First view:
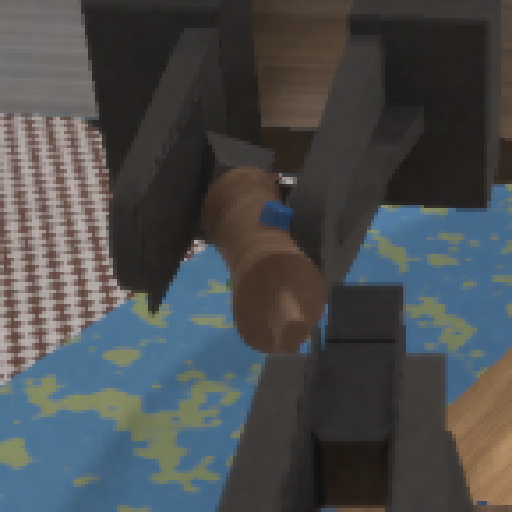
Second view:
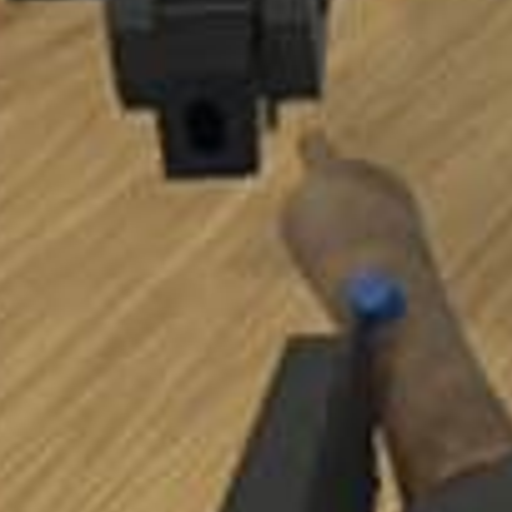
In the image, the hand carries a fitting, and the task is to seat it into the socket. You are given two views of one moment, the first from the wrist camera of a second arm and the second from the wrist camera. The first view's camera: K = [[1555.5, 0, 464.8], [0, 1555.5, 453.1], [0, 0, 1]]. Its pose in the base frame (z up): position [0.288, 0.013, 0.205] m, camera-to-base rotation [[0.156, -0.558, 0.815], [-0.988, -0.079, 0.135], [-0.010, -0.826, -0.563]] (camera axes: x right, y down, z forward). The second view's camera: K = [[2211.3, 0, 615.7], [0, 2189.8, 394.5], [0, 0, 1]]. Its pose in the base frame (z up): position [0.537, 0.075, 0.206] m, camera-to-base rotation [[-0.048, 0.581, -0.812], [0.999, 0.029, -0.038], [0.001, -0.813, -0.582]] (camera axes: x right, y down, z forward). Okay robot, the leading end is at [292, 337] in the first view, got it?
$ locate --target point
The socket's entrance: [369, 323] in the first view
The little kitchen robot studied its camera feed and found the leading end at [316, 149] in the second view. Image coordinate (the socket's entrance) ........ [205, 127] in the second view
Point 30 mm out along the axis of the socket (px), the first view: [383, 184]
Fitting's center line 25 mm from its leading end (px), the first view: [257, 248]
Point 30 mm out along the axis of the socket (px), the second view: [182, 385]
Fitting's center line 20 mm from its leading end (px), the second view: [401, 333]
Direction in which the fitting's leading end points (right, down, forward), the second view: [-0.35, -0.64, 0.69]
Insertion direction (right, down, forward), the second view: [-0.11, -0.58, 0.81]
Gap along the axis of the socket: 0.6 mm
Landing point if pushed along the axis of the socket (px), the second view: [316, 145]
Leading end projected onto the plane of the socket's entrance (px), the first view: [292, 340]
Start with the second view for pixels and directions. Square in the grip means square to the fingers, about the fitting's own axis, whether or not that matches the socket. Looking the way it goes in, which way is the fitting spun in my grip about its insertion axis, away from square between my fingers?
Counterclockwise
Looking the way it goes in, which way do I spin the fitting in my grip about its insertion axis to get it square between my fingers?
Clockwise
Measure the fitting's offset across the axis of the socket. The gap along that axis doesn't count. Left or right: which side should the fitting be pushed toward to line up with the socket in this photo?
left
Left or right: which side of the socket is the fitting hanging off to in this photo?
right
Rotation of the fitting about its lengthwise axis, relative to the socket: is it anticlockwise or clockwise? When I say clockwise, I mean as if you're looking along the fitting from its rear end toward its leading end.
Anticlockwise
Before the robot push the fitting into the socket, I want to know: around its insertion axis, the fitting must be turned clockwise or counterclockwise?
Clockwise
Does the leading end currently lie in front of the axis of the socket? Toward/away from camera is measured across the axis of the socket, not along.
No
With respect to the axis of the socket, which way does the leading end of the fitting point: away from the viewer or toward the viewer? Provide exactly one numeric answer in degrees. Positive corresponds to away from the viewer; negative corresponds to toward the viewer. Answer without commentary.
-5
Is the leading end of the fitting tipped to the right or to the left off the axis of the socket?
Left
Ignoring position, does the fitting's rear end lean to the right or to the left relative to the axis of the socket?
Right
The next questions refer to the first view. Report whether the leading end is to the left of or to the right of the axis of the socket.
Left
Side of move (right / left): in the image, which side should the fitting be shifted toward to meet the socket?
Right
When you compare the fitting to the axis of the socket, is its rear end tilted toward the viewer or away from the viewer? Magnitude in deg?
Away, 10 degrees
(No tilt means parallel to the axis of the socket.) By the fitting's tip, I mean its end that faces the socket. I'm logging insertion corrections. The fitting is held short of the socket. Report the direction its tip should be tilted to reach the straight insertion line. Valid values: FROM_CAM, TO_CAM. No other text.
FROM_CAM
